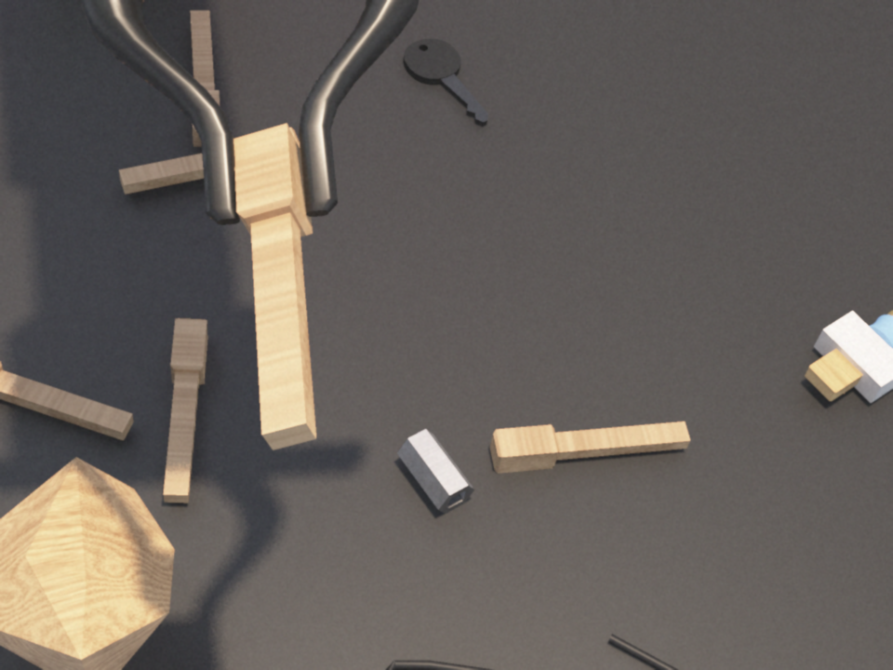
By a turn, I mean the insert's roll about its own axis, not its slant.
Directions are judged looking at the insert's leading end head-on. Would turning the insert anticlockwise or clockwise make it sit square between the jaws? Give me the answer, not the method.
clockwise
